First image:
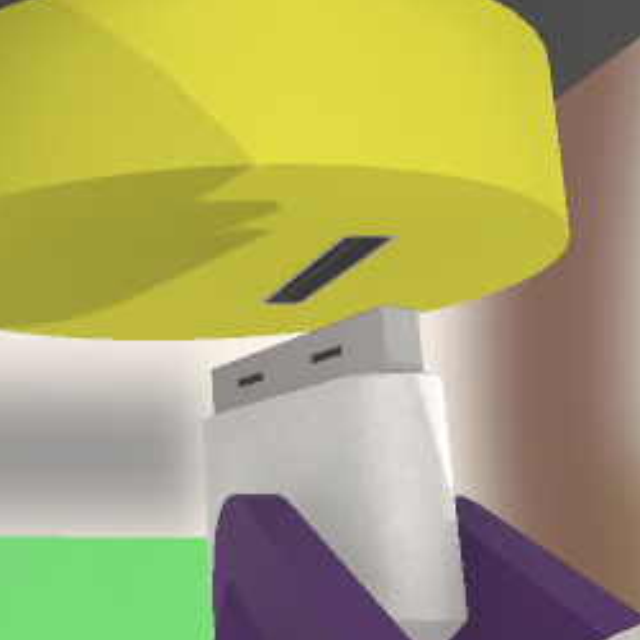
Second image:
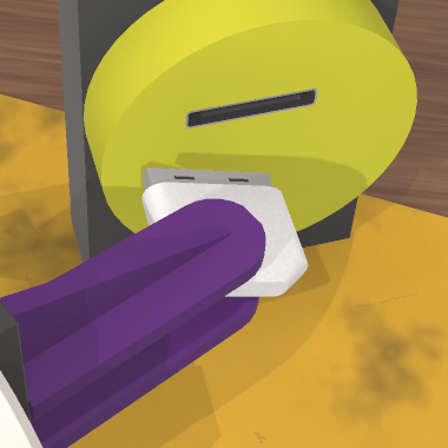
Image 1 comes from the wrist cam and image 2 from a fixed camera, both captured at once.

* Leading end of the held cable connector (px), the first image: [300, 342]
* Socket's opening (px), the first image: [319, 274]
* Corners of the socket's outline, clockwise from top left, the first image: [263, 302], [347, 236], [392, 236], [298, 303]
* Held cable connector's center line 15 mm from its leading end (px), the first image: [310, 469]
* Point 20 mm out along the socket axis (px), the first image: [329, 419]
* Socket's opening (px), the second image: [251, 108]
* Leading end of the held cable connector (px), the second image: [205, 175]
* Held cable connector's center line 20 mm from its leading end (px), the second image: [225, 235]
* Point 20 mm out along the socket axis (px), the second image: [276, 163]
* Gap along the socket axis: 1.3 cm
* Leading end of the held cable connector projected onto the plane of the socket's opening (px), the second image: [192, 140]
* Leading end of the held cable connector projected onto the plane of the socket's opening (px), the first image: [294, 240]

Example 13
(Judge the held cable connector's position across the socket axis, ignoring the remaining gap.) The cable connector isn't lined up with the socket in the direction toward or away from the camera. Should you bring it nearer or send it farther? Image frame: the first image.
Farther

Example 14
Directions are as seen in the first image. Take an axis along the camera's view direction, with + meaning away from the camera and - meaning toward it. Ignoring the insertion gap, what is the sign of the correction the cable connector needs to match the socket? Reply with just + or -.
+

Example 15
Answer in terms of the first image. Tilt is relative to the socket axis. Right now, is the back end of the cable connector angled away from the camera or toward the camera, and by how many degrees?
Toward the camera, 2 degrees

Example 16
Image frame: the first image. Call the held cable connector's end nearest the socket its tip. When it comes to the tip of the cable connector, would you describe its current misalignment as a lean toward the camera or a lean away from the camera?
Away

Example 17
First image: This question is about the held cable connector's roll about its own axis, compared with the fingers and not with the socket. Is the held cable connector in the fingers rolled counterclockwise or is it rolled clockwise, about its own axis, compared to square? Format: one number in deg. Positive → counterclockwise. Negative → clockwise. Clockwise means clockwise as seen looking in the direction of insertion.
-17

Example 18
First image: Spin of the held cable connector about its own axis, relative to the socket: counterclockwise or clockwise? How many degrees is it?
17° clockwise

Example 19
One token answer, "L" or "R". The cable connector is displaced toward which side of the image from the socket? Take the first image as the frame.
L

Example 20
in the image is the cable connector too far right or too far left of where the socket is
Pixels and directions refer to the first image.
too far left

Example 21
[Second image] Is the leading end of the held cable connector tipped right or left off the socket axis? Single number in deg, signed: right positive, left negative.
2
